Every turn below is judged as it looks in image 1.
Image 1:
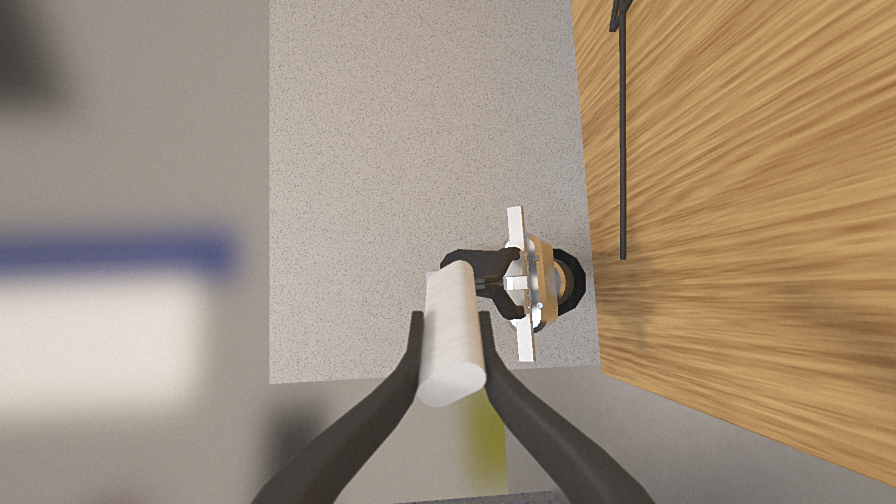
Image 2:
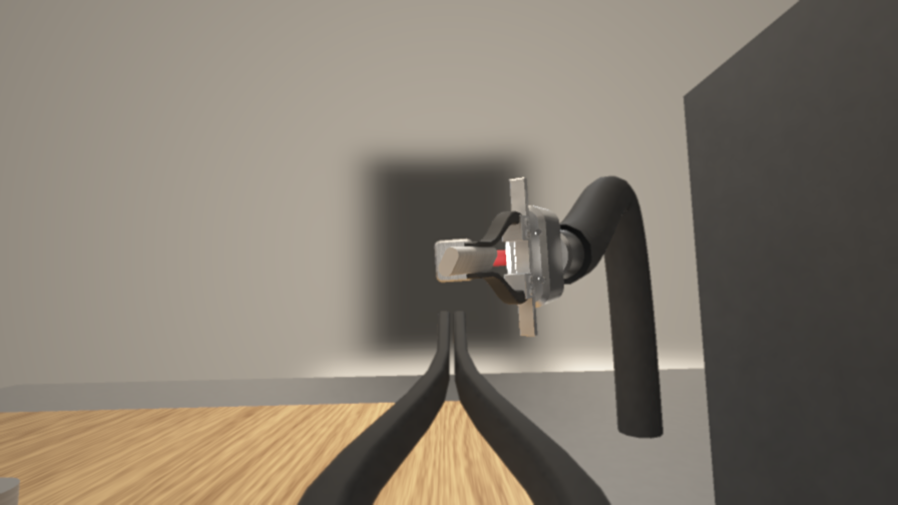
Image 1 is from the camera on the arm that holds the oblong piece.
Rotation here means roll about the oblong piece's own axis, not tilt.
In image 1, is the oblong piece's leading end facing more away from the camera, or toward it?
Away
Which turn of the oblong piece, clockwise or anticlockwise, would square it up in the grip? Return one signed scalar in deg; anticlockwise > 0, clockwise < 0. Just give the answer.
-32
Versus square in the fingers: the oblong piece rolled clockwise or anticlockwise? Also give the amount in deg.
Anticlockwise, 32°
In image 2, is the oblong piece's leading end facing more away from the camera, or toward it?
Toward
